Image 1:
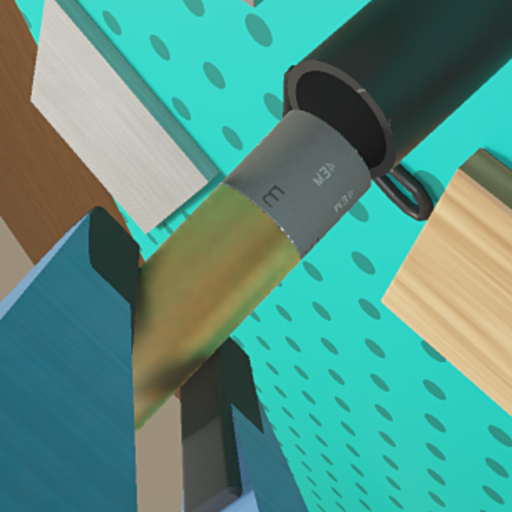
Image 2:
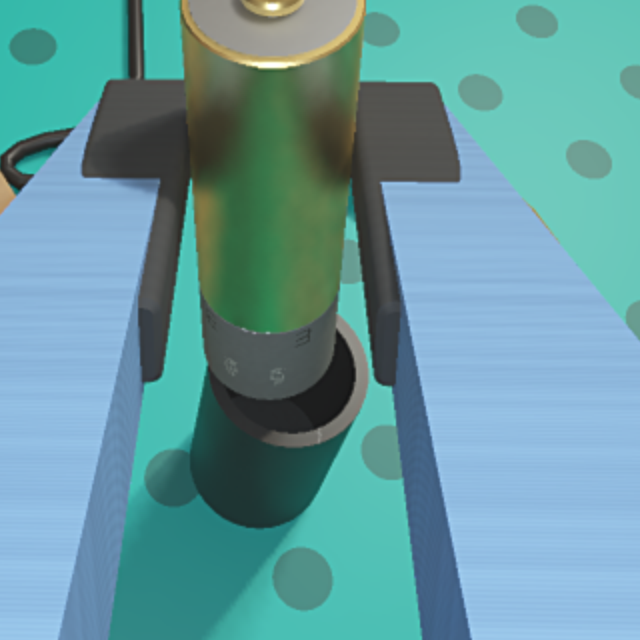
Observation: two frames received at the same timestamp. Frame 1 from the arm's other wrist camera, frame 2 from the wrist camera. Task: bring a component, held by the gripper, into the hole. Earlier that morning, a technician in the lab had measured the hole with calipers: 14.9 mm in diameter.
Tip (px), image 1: (330, 149)
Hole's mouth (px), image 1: (339, 121)
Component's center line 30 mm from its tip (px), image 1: (169, 317)
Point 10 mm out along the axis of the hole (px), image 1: (283, 170)
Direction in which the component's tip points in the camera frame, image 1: [0.69, -0.72, 0.03]
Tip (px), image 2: (268, 342)
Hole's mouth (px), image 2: (288, 367)
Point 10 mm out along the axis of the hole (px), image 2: (302, 329)
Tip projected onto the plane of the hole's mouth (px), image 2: (266, 350)
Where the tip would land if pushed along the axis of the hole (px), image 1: (341, 139)

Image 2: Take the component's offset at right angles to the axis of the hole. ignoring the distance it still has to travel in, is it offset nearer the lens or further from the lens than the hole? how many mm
further from the lens, 1 mm

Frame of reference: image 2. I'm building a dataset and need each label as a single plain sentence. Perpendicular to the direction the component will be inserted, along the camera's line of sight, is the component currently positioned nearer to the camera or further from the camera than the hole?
It is positioned further from the camera.

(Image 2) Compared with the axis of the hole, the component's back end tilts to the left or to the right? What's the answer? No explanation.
Left

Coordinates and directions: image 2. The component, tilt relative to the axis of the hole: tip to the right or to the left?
Right

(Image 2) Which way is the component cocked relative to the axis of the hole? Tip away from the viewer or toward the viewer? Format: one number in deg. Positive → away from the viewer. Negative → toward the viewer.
-4.6

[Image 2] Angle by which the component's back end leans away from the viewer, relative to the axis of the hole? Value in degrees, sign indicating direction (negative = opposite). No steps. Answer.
4.6
